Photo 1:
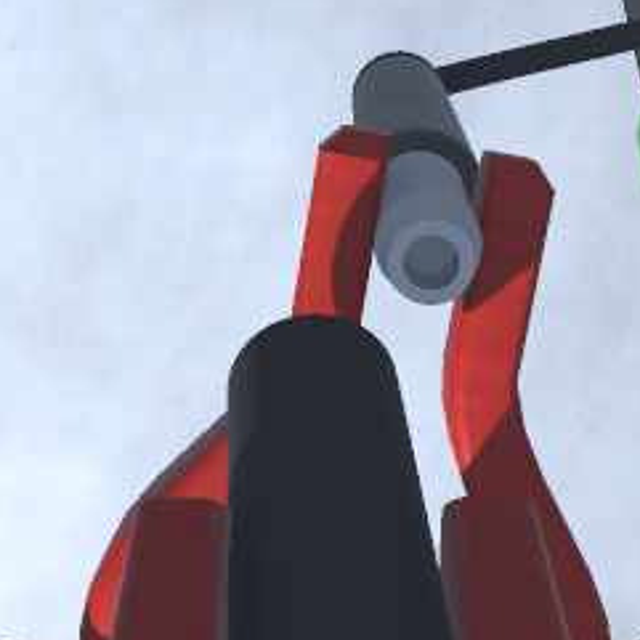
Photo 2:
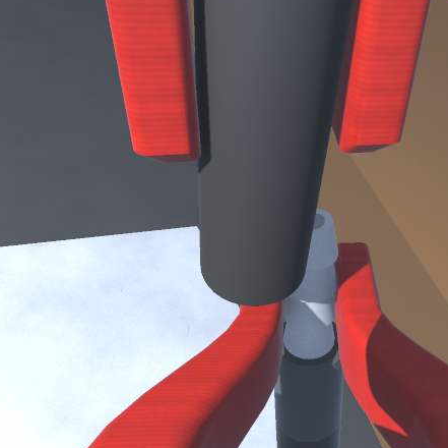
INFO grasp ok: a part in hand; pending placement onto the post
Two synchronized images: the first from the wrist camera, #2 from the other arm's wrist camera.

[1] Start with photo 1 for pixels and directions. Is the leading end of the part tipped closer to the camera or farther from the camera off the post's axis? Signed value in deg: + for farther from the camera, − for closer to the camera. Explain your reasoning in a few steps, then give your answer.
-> If it were straight, the part would be seen about 19° from end-on
It's seen about 30° from end-on
Its tail end leans 30 - 19 = 11° farther from the camera, so its leading end points closer to the camera
Answer: -11

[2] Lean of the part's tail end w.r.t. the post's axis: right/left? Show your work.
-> Leading end at (313, 388)
20 mm back along its center line: (329, 544)
If it were straight, that would be at (303, 494)
The difference has a component of 24.0 px right
At about 16.11 px/mm, that's 24.0 / 16.11 = 1.5 mm
Its tail end leans asin(1.5 / 20) = 4° that way, so its leading end points left
Answer: Right

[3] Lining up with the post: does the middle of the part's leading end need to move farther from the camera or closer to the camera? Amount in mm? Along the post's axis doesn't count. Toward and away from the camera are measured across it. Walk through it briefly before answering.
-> Photo 1: leading end at (313, 388), post at (431, 262)
Photo 2: leading end at (253, 264), post at (309, 220)
Let g be the gap along the axis, d the offset away from photo 1's camera, and s the offset to the right in photo 1
s ≈ -9.1 mm
In photo 1 it looks 7.5 mm out along the axis: 0.25 g + 0.95 d + 0.17 s = 7.5
In photo 2 it looks -5.4 mm out along the axis: 0.81 g - 0.57 d + 0.13 s = -5.4
Solving: g = 1.3 mm, d = 9.2 mm
Answer: 9.2 mm closer

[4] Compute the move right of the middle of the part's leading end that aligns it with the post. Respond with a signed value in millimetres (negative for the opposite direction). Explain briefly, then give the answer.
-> Leading end at (313, 388), post at (431, 262)
Gap along the axis ≈ 1.3 mm
Pushed straight on, it lands at (313, 382)
Its miss has a component of 121.6 px left
Scale that way ≈ 13.33 px/mm
Offset = 121.6 / 13.33 = 9.1 mm
Answer: 9.1
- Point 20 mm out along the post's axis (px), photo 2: (311, 86)
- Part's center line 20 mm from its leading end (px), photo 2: (264, 132)
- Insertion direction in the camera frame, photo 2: [-0.03, 0.83, 0.55]
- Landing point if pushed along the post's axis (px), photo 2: (254, 272)

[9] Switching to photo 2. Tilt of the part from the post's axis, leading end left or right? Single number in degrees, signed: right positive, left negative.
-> -6

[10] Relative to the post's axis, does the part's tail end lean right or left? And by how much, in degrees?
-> 6° right
